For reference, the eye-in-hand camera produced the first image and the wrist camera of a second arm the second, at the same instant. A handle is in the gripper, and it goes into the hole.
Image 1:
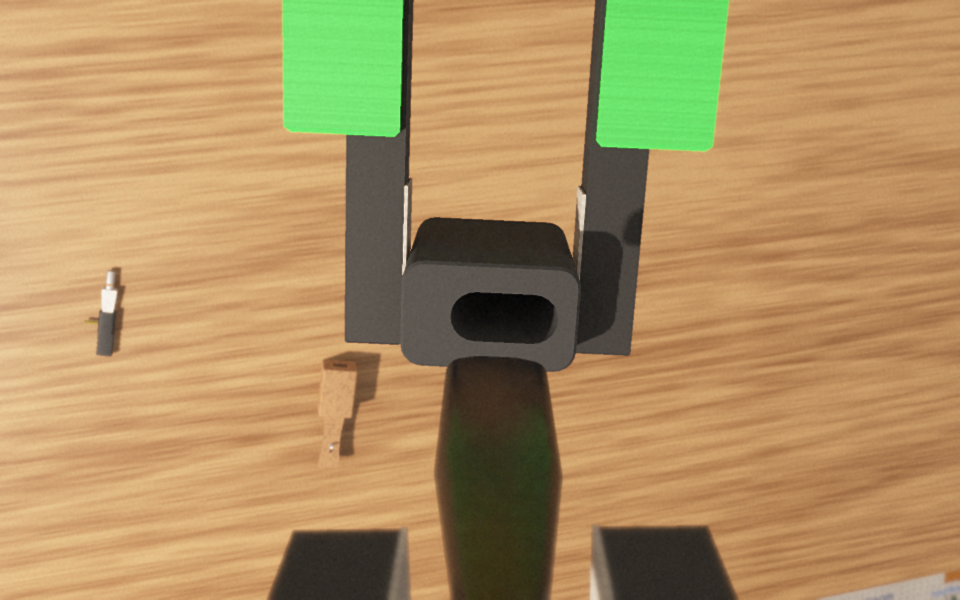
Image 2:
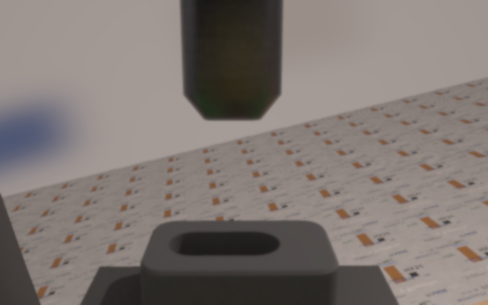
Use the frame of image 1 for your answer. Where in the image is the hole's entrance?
(504, 318)
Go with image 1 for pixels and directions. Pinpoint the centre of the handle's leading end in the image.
(496, 366)
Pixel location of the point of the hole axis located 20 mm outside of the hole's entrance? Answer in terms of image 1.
(505, 358)
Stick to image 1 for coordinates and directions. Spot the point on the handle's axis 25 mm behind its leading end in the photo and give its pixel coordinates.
(497, 437)
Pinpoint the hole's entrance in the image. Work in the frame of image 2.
(224, 243)
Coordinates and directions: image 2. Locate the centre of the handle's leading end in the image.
(232, 118)
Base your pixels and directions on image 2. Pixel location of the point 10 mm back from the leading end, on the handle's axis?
(232, 55)
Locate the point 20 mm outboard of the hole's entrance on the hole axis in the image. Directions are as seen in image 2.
(223, 130)
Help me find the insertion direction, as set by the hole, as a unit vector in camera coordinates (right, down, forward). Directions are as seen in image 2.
[0.00, 0.96, 0.27]
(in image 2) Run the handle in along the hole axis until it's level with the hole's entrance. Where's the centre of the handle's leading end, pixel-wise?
(233, 240)
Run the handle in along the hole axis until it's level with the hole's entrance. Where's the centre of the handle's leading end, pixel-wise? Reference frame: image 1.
(495, 322)
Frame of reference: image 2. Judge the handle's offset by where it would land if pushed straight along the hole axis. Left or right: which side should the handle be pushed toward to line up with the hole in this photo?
left
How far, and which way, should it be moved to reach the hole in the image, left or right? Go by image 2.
1.5 mm left
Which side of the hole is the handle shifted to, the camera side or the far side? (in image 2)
The far side, 0.8 mm.
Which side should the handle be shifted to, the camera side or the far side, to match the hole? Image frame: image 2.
The camera side, 0.8 mm.
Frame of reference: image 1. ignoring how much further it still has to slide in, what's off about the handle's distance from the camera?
it's too far
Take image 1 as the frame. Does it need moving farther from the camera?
No.
